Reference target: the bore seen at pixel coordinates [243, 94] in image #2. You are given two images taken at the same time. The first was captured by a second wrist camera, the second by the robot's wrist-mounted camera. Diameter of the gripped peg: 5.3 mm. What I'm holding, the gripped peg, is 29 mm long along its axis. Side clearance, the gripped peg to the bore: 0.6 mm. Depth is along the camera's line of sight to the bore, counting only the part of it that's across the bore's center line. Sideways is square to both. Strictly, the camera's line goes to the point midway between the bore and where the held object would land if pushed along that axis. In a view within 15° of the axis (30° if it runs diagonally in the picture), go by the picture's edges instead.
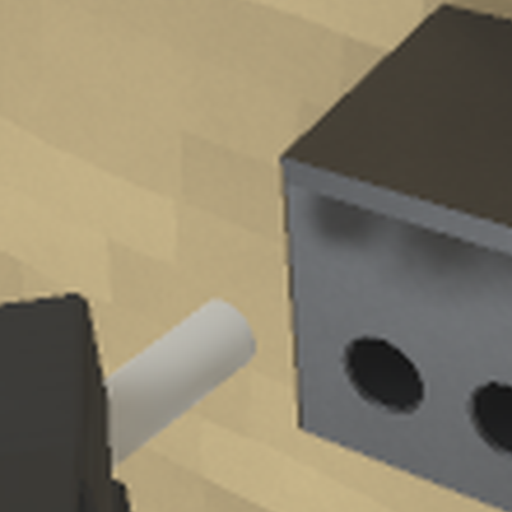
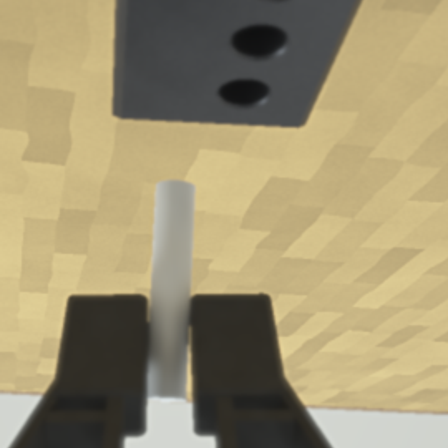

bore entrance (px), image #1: (382, 375)
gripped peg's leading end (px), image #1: (228, 331)
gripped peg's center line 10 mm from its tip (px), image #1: (140, 399)
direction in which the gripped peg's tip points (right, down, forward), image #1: [0.70, -0.32, 0.64]
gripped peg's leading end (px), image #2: (175, 186)
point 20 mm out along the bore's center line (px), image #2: (245, 238)
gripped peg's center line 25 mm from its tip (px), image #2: (167, 372)
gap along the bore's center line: 9.9 mm
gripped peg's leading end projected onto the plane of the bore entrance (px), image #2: (176, 120)
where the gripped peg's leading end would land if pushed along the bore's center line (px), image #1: (295, 263)

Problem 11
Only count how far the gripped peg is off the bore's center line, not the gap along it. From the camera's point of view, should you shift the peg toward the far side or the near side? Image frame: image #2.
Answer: The near side

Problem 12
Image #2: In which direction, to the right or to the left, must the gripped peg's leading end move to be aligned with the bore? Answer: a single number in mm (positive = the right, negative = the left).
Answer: 8.9

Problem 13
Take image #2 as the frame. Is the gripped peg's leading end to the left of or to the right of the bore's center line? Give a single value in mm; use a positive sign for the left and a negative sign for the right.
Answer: 8.9

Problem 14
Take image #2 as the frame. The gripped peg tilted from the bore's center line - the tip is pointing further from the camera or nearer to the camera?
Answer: nearer

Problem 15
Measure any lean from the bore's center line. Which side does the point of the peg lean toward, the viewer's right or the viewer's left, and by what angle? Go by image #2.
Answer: The viewer's right, 2°

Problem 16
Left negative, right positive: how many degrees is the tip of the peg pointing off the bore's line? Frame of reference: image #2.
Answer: 2°
